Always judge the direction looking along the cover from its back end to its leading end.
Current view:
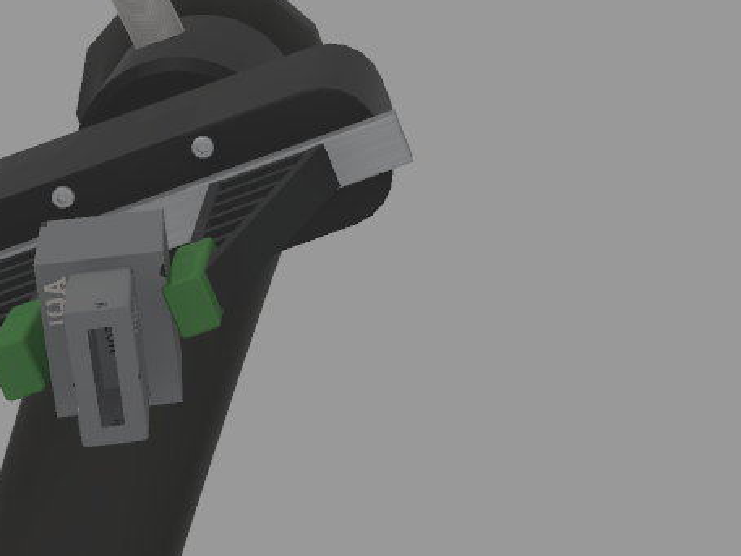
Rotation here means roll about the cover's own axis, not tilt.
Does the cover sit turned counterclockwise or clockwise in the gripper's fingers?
counterclockwise
